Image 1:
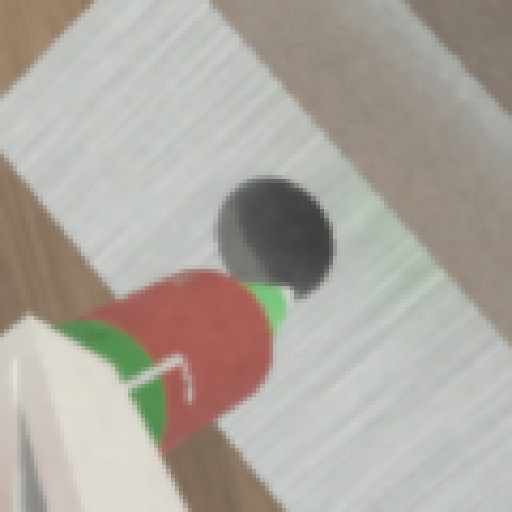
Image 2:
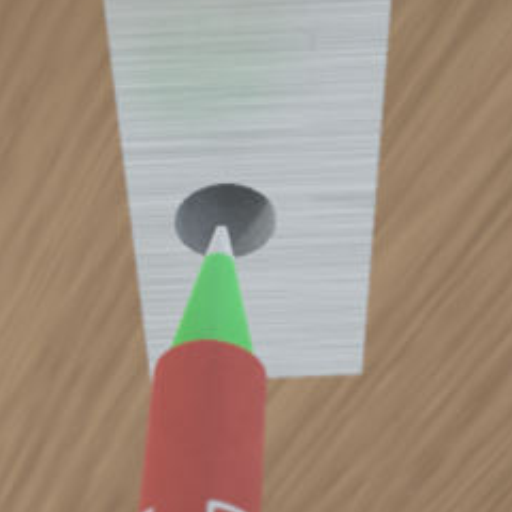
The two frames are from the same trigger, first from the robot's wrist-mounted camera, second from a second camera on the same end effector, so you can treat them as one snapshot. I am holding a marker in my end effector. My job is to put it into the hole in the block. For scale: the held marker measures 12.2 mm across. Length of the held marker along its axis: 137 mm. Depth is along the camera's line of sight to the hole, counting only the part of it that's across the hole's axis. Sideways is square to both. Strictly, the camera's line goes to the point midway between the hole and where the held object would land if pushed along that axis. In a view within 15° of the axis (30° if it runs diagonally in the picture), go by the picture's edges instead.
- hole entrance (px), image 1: x=273, y=239
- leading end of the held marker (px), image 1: x=287, y=294
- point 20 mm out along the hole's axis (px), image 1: x=193, y=279
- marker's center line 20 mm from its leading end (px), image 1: x=216, y=332
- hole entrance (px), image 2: x=225, y=222
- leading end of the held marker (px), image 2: x=221, y=229
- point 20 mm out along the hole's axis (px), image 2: x=229, y=344
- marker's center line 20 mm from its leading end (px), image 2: x=211, y=358
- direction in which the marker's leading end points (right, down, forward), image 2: [0.07, -0.81, 0.59]
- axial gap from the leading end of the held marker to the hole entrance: 6.9 mm
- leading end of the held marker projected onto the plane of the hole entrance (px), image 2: x=220, y=189
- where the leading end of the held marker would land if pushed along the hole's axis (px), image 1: x=313, y=280
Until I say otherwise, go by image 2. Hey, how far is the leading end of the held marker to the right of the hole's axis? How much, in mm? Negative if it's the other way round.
-0.5
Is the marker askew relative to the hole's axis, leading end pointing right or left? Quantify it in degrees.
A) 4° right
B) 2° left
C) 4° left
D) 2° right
A
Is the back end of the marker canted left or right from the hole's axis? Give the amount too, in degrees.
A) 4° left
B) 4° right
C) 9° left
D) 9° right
A
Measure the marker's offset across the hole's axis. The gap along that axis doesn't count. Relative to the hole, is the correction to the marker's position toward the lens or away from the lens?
Away from the lens
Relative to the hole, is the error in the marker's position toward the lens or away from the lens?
Toward the lens
